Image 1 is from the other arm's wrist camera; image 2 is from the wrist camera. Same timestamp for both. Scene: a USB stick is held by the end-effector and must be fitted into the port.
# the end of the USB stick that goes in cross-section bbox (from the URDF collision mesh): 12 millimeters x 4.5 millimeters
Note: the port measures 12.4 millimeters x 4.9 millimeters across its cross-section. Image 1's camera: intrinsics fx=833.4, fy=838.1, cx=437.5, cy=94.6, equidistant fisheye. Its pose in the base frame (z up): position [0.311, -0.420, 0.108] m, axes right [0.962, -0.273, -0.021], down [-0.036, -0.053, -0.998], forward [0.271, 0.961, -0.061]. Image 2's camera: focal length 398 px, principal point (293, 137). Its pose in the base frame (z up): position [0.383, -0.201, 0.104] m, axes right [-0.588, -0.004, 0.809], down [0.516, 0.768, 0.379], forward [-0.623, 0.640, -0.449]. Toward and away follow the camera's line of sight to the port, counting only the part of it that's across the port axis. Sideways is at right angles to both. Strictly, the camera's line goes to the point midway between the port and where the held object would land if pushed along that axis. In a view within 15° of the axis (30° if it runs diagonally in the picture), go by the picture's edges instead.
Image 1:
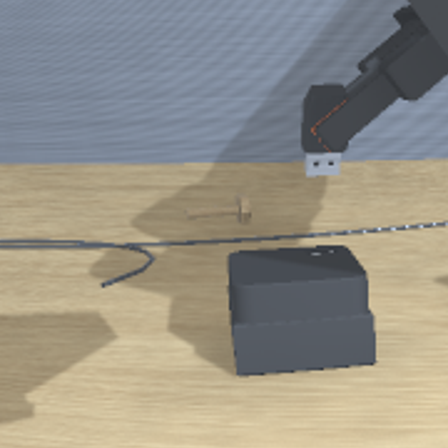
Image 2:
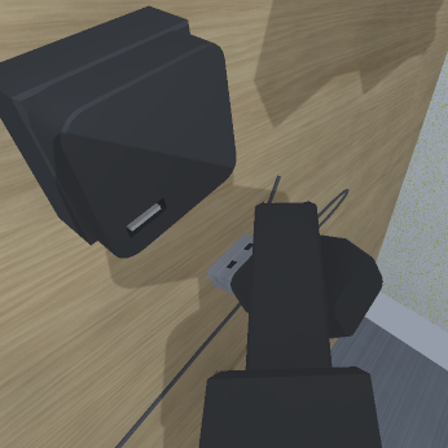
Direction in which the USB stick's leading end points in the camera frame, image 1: [-0.14, 0.82, 0.55]
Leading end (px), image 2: (229, 259)
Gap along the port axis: 32 mm
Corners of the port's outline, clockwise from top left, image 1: (304, 251), (336, 249), (338, 252), (306, 254)
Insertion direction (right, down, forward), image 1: [0.02, 1.00, 0.06]
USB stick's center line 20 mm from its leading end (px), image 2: (292, 276)
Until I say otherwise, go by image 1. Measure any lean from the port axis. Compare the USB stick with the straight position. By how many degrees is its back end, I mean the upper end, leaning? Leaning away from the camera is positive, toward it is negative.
-31.2°
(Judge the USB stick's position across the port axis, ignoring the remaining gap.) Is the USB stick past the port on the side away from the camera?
No
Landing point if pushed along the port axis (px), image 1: (325, 257)
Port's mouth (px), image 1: (321, 251)
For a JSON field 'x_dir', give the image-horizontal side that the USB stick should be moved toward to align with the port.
left
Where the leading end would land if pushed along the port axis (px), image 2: (138, 195)
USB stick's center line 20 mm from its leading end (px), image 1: (325, 127)
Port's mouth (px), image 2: (147, 217)
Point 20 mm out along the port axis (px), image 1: (319, 199)
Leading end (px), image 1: (322, 172)
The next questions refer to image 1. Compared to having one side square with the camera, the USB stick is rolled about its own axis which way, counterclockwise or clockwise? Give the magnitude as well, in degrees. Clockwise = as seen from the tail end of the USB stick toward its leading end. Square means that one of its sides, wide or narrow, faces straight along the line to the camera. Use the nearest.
Can't tell exactly from this view: somewhere between 17.0 degrees clockwise and 19.0 degrees counterclockwise. I'd look again from closer, or from another side.
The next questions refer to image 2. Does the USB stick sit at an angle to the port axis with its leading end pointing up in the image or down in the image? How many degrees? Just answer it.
10.3 degrees down
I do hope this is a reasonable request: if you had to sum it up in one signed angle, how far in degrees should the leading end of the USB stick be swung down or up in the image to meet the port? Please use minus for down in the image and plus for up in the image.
+10.3°
